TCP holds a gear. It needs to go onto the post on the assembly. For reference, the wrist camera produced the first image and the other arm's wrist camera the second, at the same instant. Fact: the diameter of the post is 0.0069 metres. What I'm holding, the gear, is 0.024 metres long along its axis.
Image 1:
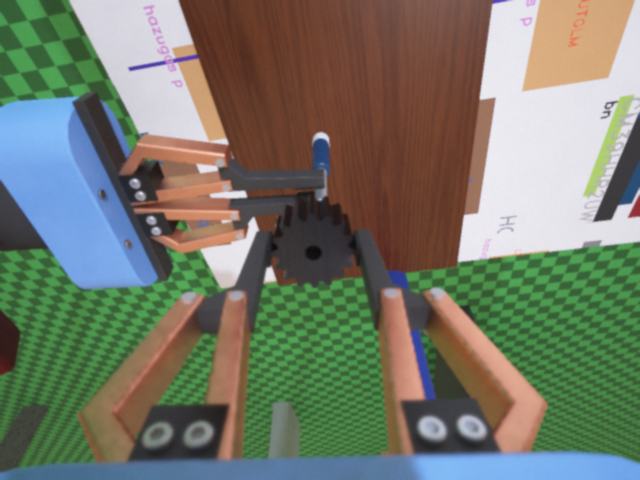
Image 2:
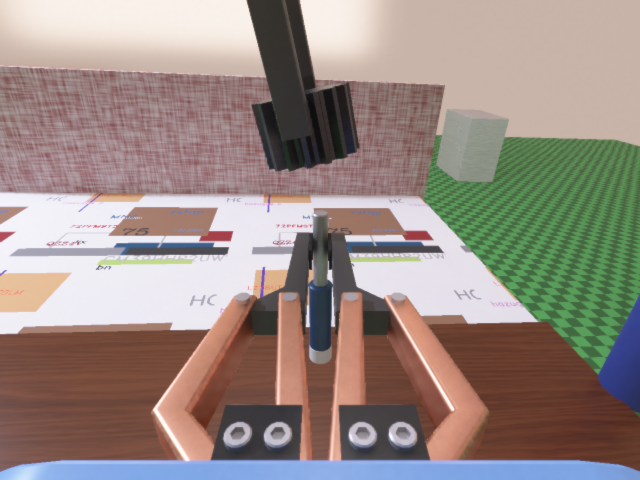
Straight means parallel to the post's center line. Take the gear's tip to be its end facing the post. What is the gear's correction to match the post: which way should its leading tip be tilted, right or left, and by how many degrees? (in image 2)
Left, 11.8 degrees
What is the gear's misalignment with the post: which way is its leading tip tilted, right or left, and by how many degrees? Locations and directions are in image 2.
Right, 11.8 degrees
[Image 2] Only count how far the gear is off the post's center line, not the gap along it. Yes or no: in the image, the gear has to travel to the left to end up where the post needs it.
No
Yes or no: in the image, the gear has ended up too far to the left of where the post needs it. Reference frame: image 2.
Yes
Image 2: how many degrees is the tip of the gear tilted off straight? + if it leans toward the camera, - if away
+2.4°
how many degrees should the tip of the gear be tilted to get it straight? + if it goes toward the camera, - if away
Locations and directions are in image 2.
-2.4°
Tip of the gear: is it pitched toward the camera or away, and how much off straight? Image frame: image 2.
Toward, 2.4°
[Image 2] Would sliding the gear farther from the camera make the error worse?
No
